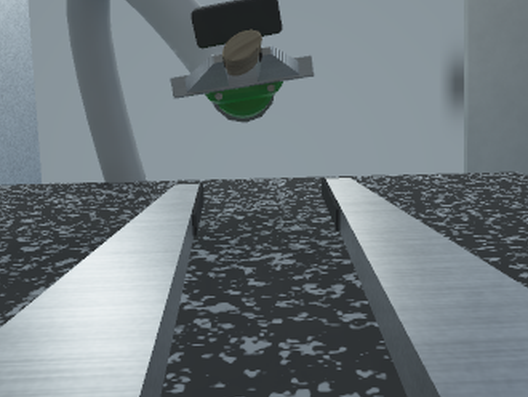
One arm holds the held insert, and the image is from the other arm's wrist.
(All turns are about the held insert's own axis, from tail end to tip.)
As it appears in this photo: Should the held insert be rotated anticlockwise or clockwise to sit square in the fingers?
Clockwise
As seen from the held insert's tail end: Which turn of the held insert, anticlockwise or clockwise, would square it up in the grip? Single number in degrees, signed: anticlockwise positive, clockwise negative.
+23
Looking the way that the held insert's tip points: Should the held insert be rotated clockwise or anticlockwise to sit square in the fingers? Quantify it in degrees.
Anticlockwise, 23 degrees
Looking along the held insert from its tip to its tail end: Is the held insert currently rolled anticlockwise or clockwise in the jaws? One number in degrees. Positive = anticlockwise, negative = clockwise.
+23
